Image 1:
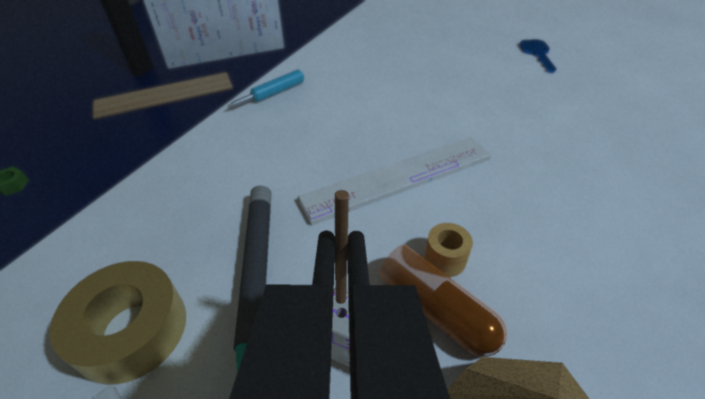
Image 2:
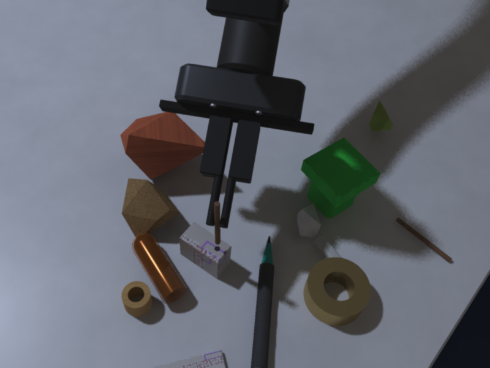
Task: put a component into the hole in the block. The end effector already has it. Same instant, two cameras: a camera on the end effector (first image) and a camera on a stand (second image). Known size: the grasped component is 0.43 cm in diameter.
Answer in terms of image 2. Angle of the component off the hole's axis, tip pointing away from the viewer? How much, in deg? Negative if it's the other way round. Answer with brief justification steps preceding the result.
If it were straight, the component would be seen about 29° from end-on
It's seen about 27° from end-on
Its rear end leans 29 - 27 = 2° toward the viewer, so its tip points away from the viewer
So: +2
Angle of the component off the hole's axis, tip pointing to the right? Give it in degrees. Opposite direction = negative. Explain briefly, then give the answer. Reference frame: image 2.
Tip at [217, 242]
50 mm back along its center line: [217, 209]
If it were straight, that would be at [219, 208]
The difference has a component of 2.5 px to the left
At about 1.42 px/mm, that's 2.5 / 1.42 = 1.8 mm
Its rear end leans asin(1.8 / 50) = 2° that way, so its tip points to the right
So: +2
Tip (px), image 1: [340, 299]
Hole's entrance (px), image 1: [341, 312]
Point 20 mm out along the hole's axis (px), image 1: [340, 286]
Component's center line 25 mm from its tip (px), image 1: [341, 261]
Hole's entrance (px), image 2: [217, 248]
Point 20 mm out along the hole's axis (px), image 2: [218, 236]
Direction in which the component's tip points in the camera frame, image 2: [-0.03, 0.56, 0.83]
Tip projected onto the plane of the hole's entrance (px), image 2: [217, 248]
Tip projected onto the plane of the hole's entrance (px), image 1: [341, 312]
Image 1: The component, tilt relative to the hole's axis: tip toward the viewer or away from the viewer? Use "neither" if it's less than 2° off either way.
neither
